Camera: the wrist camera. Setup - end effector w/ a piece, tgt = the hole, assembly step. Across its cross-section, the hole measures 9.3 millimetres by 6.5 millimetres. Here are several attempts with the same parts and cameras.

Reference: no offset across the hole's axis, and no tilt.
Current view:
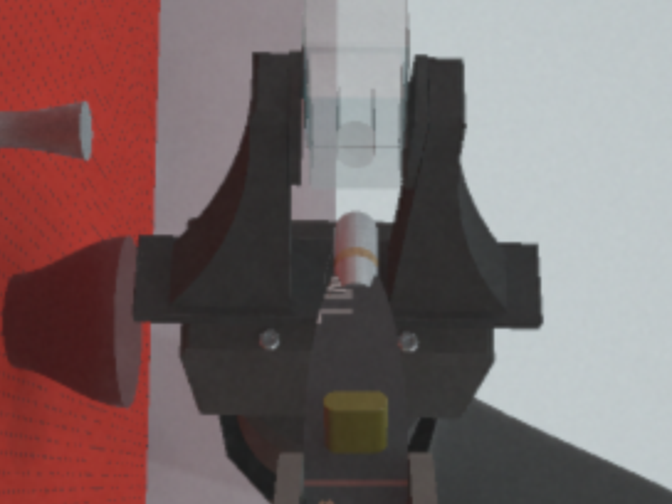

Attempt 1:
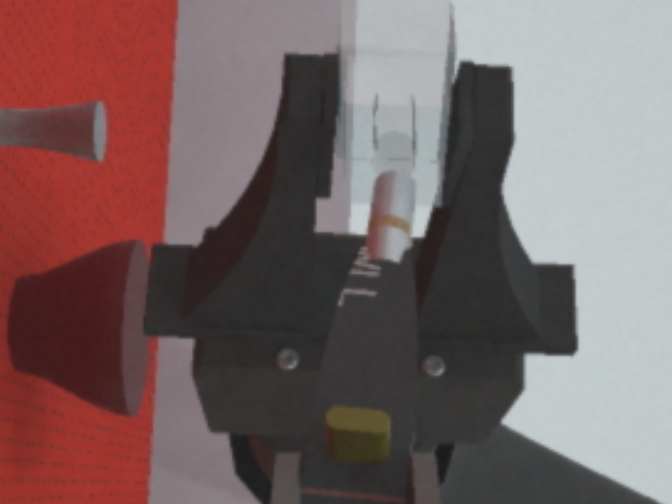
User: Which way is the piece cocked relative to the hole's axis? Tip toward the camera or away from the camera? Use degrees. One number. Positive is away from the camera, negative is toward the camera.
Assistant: -11.4
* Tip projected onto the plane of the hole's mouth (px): [395, 147]
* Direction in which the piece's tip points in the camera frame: [0.12, -0.82, 0.56]
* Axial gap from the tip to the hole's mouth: 10.8 mm

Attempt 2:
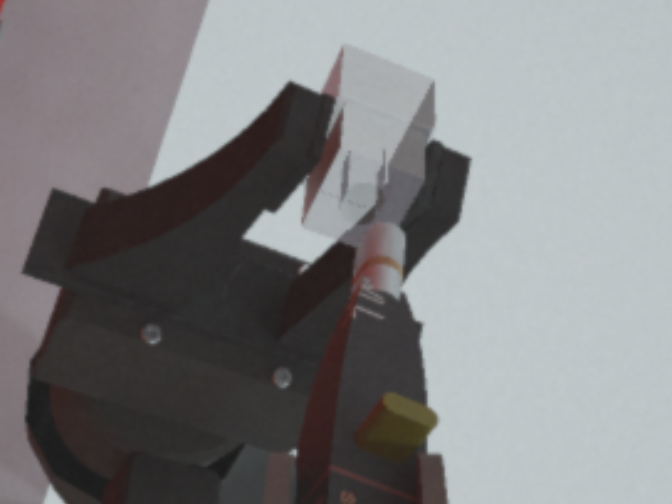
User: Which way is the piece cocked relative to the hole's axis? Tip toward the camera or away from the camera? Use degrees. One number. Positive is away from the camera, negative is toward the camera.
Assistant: +1.2
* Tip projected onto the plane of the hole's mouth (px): [383, 163]
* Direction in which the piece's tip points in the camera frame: [0.08, -0.67, 0.74]
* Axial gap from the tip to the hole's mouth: 20.9 mm
